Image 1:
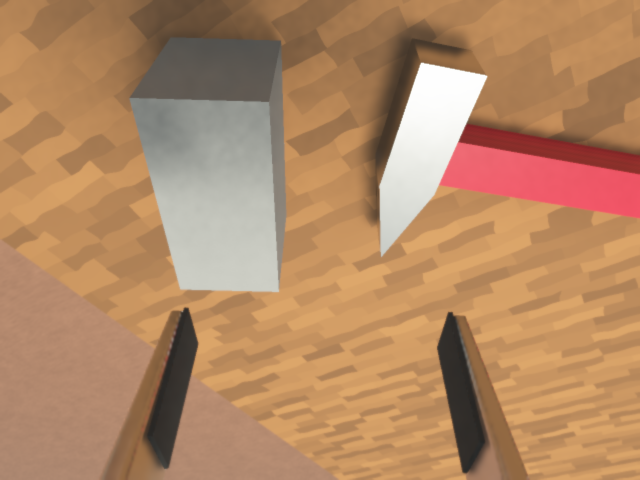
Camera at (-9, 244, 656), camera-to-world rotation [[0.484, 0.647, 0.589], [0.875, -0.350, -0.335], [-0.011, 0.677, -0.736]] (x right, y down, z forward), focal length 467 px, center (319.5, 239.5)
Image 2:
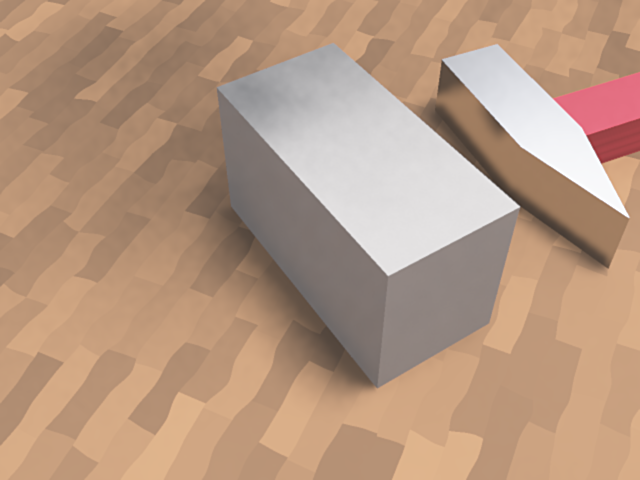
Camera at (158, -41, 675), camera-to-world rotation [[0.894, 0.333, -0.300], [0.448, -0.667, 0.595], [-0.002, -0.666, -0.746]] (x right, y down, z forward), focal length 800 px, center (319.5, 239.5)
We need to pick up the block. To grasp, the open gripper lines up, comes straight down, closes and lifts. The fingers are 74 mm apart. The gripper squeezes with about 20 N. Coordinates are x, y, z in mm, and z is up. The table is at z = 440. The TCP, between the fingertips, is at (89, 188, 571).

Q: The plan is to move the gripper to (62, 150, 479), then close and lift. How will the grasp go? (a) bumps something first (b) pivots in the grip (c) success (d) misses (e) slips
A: c
